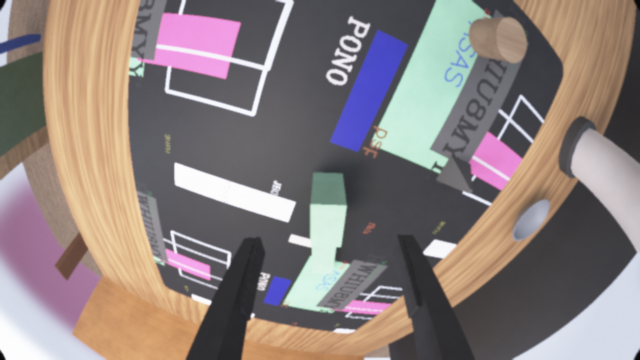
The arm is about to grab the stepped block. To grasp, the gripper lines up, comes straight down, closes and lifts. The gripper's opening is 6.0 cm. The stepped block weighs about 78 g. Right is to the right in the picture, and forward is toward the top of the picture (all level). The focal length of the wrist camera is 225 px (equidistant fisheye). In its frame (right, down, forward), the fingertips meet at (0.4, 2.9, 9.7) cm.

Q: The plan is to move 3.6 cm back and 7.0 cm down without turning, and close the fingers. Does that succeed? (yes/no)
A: yes

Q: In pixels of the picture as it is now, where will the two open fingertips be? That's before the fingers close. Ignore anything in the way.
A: (288, 207) and (364, 206)

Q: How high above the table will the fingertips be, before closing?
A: 3.7 cm

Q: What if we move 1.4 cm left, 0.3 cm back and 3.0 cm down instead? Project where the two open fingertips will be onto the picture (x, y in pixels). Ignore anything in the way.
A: (251, 208) and (357, 206)

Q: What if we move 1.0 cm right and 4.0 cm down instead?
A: (293, 194) and (394, 191)

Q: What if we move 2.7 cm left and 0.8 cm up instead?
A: (206, 252) and (337, 257)

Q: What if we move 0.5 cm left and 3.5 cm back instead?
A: (265, 283) and (371, 283)
